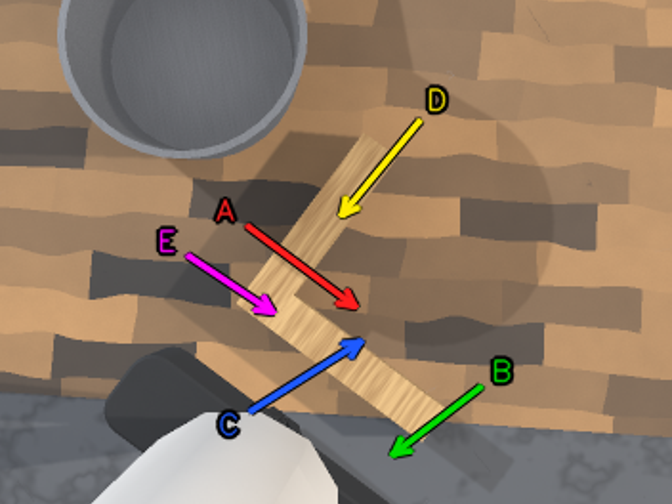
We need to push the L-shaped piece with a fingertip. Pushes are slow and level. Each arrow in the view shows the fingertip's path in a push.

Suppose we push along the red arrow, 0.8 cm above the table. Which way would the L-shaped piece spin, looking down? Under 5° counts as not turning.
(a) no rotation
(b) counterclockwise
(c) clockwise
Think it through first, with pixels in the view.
The push goes from [248, 226] to [354, 306].
In the view, it goes mostly right.
The center of mass is at [336, 294].
The push's line passes through the center of mass.
Pushing right, through the center of mass, slides it with almost no turn.
Answer: a
